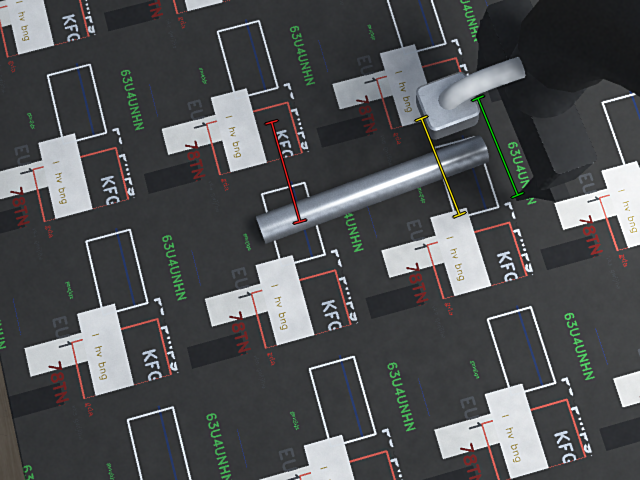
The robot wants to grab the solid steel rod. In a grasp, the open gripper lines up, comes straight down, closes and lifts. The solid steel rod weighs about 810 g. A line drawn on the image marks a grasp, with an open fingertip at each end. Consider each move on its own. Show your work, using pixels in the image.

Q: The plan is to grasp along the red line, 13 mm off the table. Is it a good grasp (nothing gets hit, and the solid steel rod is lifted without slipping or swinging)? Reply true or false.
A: Open fingertips: (271, 122) and (299, 221)
Way in: a finger hits the solid steel rod at (296, 220).
Answer: false

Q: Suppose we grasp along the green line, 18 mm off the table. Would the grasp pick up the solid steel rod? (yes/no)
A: Open fingertips: (477, 98) and (517, 195)
Way in: clear.
Between the pads: nothing. They close 8 mm to the side of it.
Answer: no
